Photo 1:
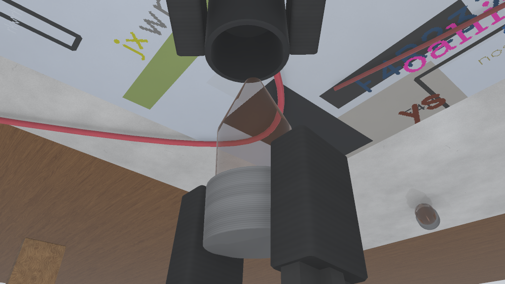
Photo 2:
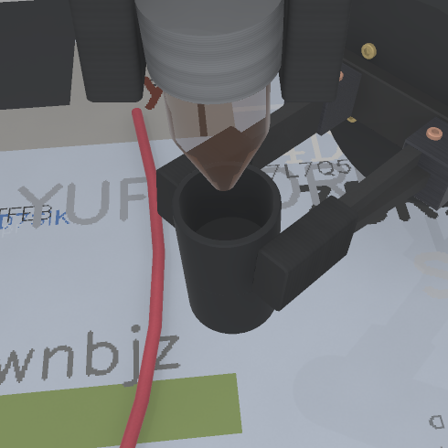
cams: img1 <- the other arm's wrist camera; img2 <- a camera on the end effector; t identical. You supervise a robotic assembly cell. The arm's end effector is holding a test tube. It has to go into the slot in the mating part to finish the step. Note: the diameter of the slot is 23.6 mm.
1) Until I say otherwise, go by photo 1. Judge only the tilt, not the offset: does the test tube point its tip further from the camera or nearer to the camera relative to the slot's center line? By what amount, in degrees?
0 degrees
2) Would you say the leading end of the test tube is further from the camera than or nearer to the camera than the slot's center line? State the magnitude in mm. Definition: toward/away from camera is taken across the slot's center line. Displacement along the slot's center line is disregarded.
1.9 mm further
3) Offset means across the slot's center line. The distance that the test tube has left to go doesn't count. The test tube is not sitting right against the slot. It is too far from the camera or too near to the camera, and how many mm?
Too far from the camera, by 1.9 mm.
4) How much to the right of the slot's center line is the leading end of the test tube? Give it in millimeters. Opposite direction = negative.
1.7
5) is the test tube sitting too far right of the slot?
yes
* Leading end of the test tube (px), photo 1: (253, 83)
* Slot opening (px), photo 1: (247, 55)
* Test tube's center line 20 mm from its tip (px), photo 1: (254, 137)
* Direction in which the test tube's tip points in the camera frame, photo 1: [-0.02, -0.85, 0.53]
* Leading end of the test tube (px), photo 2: (223, 182)
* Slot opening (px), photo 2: (226, 201)
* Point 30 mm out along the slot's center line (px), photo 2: (219, 110)
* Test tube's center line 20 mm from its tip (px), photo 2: (219, 118)
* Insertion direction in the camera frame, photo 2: [0.03, 0.55, 0.84]
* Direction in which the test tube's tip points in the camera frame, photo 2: [0.03, 0.55, 0.84]
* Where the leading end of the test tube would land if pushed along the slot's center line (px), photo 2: (225, 209)
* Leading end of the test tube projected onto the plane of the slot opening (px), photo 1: (252, 59)
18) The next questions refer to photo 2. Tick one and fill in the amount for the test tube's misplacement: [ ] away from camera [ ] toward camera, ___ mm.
Toward camera, 2.5 mm
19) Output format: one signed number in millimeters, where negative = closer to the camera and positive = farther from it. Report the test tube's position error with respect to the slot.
-2.5
